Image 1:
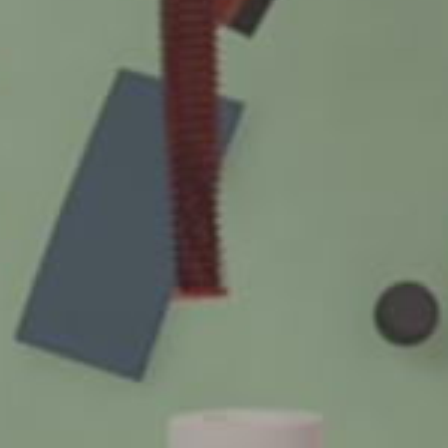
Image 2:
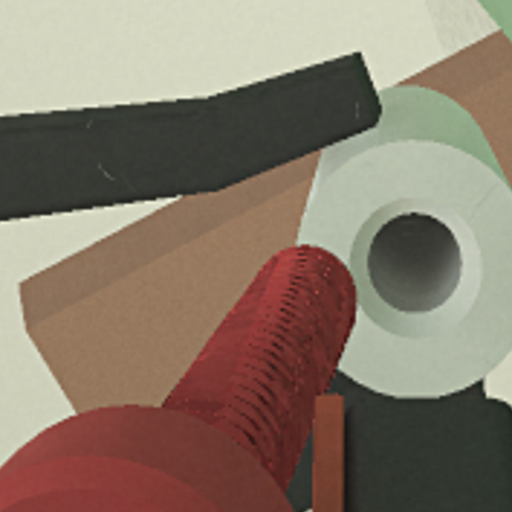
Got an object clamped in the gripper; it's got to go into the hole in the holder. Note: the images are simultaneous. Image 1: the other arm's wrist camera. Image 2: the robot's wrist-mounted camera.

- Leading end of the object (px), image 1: [199, 297]
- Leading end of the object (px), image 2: [306, 298]
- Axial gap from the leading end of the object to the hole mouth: 20.5 mm
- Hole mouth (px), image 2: [415, 267]
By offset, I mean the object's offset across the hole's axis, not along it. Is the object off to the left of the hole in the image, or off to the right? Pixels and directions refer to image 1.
It's off to the left.
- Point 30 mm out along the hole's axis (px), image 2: [423, 354]
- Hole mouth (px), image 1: [245, 418]
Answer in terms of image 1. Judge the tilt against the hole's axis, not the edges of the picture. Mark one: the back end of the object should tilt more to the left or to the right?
right
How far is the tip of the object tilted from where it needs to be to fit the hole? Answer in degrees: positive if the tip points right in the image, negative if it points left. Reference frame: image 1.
+2.7°
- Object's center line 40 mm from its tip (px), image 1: [189, 48]
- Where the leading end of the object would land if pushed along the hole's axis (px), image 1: [202, 425]
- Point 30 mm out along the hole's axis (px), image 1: [243, 240]
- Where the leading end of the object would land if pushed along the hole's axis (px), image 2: [317, 247]
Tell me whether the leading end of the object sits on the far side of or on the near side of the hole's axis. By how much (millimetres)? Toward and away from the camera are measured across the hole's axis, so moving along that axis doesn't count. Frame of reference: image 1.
Near side, 8.0 mm
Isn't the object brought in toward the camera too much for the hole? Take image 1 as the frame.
Yes
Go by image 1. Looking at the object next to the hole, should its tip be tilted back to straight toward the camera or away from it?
Its tip should be tilted back toward the camera.
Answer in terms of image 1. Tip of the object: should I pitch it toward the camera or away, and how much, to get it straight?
Toward, 4.8°
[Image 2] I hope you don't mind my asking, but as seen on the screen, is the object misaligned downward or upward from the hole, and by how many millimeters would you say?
Upward, 2.0 mm
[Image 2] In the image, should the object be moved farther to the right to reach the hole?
Yes
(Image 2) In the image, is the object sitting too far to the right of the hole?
No
